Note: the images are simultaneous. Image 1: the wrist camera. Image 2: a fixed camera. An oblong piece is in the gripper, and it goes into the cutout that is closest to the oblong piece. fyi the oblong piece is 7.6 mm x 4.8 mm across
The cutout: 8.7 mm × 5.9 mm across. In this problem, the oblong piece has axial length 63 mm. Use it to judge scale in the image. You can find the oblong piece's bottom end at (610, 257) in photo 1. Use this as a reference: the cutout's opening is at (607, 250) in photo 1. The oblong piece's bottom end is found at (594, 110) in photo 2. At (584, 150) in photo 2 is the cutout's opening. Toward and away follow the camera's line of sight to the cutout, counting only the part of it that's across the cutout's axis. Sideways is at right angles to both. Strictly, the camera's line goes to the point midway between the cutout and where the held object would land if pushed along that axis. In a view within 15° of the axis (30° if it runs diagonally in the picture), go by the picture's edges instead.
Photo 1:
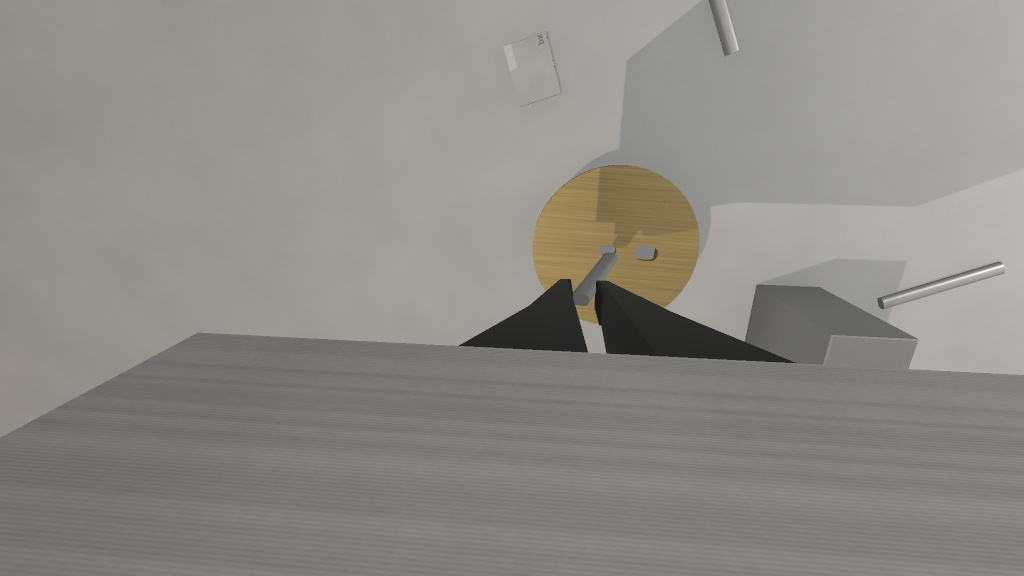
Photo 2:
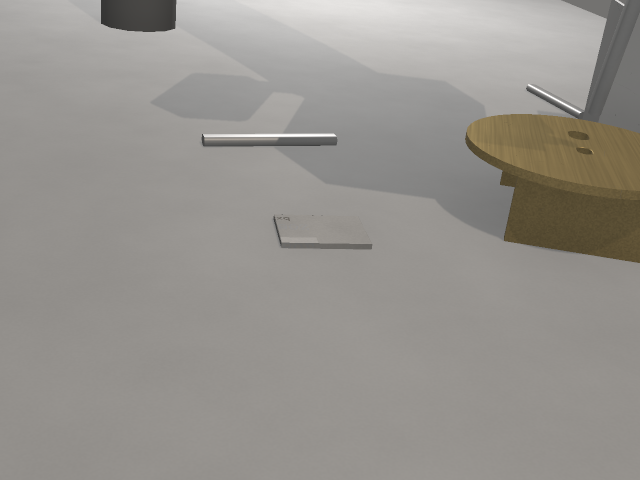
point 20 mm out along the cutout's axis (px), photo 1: (612, 260)
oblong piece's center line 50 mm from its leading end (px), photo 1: (587, 288)
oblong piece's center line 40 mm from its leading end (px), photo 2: (630, 12)
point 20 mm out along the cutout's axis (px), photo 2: (597, 99)
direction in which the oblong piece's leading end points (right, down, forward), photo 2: [-0.07, 0.73, 0.68]
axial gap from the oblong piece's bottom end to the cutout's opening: 16 mm
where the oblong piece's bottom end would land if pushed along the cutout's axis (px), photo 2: (584, 151)
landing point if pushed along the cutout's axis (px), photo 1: (606, 250)
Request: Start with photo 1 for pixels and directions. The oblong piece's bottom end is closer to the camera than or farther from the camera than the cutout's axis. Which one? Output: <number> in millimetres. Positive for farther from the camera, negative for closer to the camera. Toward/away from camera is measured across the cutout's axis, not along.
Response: -1
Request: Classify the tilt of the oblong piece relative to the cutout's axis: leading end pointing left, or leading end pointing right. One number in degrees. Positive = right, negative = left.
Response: 16
